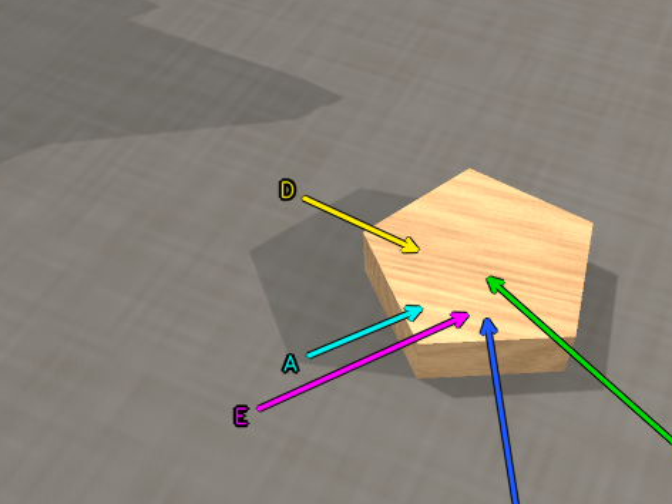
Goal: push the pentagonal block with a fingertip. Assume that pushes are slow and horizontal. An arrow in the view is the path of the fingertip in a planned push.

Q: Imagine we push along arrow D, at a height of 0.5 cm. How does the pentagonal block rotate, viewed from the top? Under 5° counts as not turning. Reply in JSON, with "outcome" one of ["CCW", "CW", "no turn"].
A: {"outcome": "no turn"}
